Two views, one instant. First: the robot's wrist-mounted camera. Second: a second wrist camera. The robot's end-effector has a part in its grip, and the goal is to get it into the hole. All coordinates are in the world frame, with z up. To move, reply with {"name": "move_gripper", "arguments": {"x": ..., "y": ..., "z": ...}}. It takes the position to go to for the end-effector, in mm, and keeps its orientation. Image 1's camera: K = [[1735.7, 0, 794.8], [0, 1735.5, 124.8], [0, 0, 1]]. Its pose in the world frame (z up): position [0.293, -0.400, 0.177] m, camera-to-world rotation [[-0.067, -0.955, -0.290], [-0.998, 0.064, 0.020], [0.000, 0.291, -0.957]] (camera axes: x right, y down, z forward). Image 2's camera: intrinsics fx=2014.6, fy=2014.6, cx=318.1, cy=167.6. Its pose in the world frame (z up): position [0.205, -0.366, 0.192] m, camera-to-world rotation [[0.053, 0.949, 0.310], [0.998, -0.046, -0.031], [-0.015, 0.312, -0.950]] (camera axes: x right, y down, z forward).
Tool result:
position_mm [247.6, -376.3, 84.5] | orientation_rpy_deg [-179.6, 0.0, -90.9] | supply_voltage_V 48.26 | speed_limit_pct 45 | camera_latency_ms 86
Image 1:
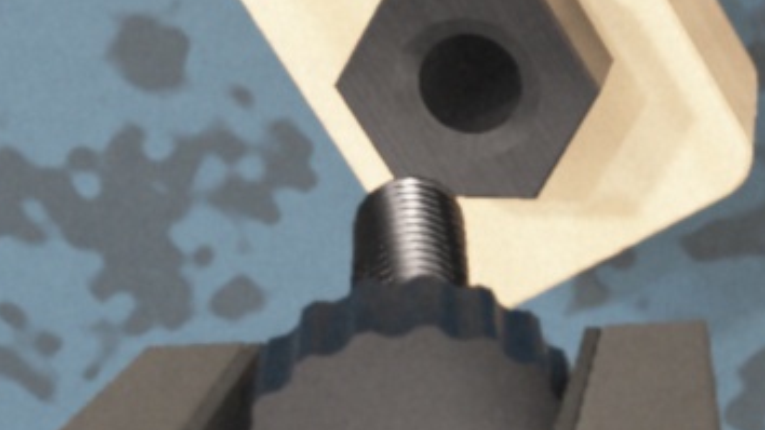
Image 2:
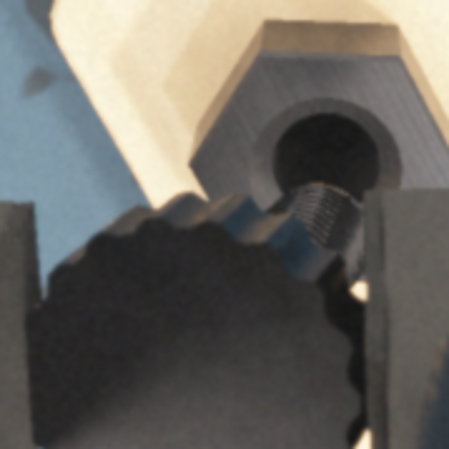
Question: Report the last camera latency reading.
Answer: 86 ms
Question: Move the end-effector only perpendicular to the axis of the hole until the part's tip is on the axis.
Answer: {"name": "move_gripper", "arguments": {"x": 250.7, "y": -376.3, "z": 84.5}}
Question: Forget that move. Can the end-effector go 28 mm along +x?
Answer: {"name": "move_gripper", "arguments": {"x": 275.6, "y": -376.3, "z": 84.5}}
